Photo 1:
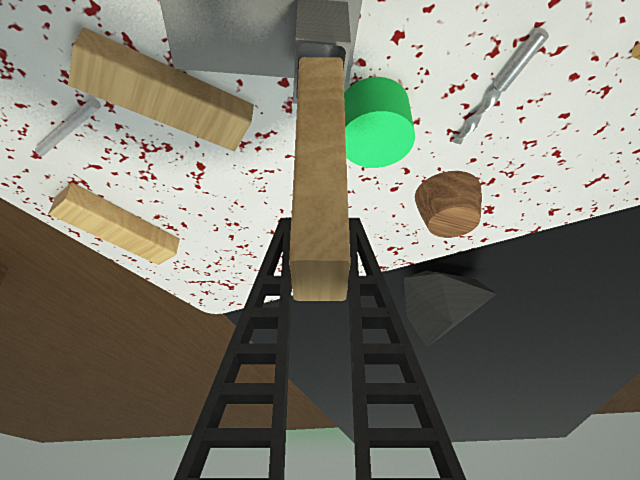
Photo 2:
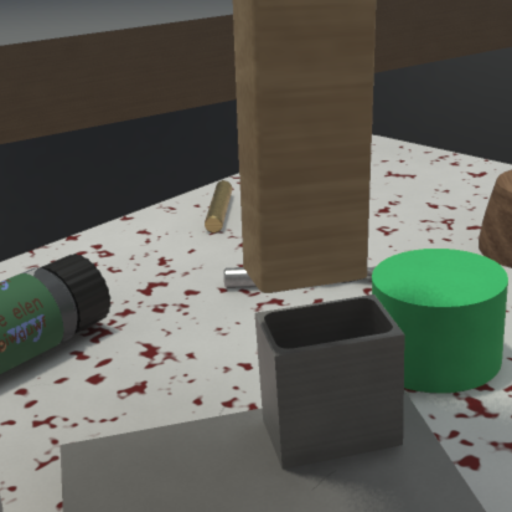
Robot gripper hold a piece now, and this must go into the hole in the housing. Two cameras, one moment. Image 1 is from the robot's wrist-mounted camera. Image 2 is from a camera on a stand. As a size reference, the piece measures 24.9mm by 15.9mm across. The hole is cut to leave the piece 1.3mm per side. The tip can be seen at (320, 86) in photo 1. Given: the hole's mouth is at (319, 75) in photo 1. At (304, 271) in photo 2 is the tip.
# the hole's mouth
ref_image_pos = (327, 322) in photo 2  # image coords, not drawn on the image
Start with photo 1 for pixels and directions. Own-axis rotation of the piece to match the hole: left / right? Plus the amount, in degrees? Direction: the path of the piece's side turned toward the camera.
5° right

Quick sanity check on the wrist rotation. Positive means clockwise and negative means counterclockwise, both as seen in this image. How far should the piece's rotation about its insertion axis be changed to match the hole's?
5°

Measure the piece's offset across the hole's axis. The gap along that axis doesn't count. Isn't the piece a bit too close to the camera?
Yes

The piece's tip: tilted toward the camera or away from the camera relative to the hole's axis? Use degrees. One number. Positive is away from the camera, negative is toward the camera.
-2

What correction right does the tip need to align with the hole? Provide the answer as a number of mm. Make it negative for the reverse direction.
-0.4
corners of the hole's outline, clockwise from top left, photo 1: (299, 42), (346, 46), (338, 104), (295, 101)
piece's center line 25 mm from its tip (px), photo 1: (320, 132)
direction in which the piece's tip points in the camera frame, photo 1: [0.00, -0.84, 0.54]
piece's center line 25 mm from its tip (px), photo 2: (304, 163)
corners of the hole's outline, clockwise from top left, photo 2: (261, 313), (371, 296), (396, 331), (279, 350)
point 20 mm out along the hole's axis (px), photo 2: (325, 242)
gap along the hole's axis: 13.7 mm
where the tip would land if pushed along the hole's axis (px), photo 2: (307, 325)
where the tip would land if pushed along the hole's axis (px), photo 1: (320, 64)
